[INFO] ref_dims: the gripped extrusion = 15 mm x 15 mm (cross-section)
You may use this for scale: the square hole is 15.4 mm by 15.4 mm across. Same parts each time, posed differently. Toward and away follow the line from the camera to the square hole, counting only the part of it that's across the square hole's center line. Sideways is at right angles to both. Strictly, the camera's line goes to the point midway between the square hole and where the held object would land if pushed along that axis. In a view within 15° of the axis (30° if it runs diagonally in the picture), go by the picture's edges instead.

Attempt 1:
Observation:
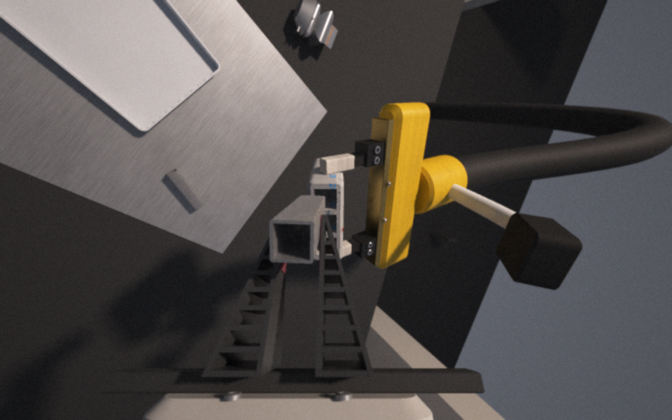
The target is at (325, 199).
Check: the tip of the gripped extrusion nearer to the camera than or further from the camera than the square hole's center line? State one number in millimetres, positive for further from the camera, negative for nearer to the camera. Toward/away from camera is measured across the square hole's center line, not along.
-2.3
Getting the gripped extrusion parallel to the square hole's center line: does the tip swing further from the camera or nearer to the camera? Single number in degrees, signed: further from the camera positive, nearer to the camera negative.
-16
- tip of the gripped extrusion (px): (312, 207)
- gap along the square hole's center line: 19.8 mm

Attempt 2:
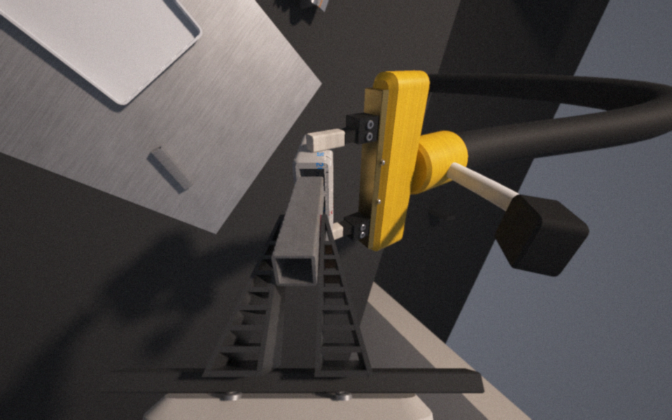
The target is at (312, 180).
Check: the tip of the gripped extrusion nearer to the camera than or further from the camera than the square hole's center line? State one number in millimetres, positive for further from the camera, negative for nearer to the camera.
0.0
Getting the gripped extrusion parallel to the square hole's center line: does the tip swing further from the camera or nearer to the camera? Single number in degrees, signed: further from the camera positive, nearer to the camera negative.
0
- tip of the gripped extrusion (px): (310, 188)
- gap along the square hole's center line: 11.5 mm

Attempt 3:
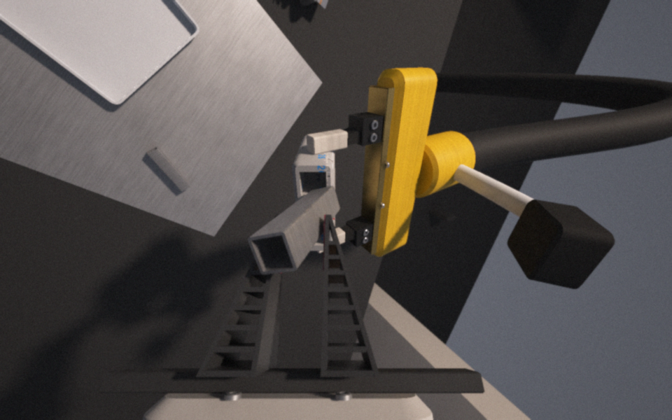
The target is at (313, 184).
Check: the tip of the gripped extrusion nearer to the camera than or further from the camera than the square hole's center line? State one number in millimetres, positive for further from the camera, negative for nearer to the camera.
+7.7
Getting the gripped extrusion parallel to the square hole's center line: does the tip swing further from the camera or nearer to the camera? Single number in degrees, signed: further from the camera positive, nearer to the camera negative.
-10
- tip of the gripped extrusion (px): (325, 200)
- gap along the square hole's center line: 3.3 mm

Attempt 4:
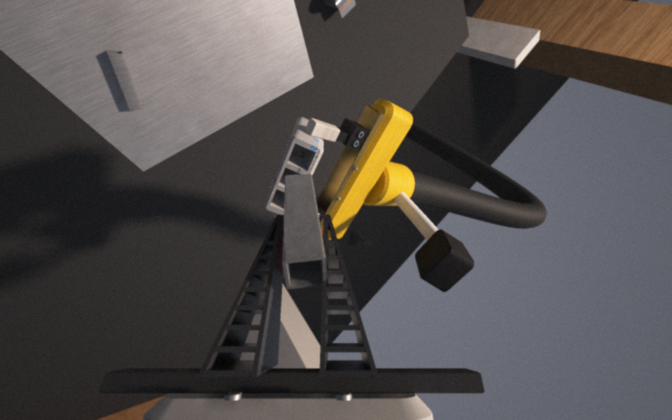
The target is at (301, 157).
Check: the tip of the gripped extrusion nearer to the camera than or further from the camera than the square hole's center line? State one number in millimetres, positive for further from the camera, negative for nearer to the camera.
+3.0
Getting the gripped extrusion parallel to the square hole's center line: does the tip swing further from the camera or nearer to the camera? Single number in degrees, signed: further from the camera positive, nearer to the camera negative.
+1
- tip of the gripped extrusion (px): (299, 186)
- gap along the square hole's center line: 37.7 mm

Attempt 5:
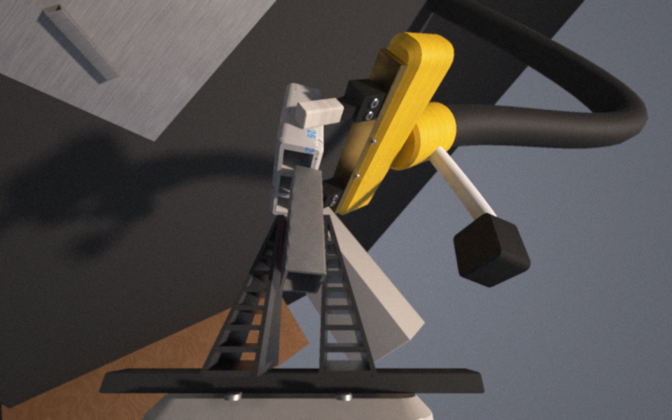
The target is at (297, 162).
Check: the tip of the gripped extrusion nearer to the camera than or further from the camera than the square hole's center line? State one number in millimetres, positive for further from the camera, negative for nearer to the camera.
+9.7
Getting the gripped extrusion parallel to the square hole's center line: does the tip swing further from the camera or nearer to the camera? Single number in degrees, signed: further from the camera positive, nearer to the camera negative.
-10
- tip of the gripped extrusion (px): (305, 178)
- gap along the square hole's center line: 1.5 mm

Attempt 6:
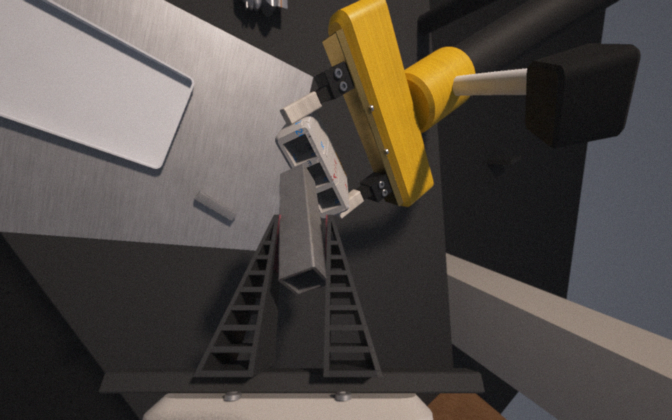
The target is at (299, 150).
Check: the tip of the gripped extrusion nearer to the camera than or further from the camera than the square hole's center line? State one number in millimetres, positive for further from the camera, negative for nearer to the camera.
+9.1
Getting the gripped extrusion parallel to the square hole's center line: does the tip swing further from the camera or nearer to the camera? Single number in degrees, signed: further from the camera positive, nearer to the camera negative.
+8
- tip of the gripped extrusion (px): (297, 178)
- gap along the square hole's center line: 18.9 mm

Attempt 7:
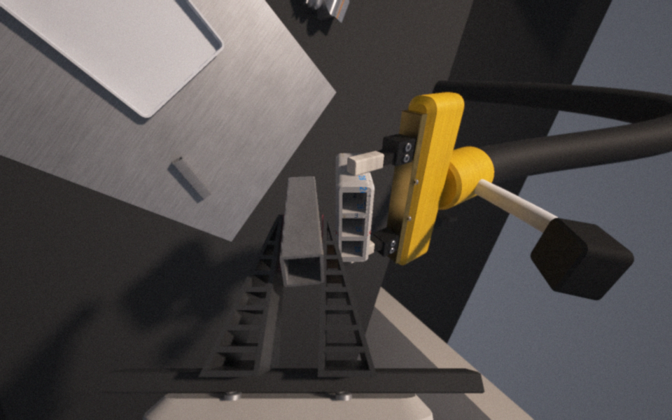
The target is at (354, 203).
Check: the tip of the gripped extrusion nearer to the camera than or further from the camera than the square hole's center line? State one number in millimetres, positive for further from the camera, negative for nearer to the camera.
-12.5
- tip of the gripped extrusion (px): (302, 188)
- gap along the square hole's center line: 7.6 mm

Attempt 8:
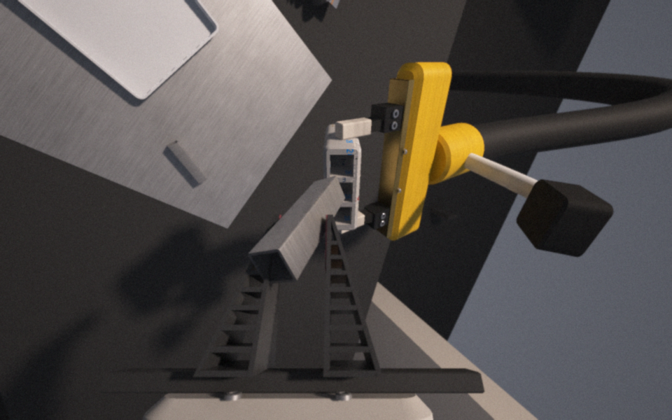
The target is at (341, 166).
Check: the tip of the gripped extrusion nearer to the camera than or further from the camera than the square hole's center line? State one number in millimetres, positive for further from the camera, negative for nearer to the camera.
+5.5
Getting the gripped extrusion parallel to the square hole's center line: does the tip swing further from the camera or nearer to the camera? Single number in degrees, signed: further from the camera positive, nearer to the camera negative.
-1
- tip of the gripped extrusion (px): (329, 190)
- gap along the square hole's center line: 23.1 mm
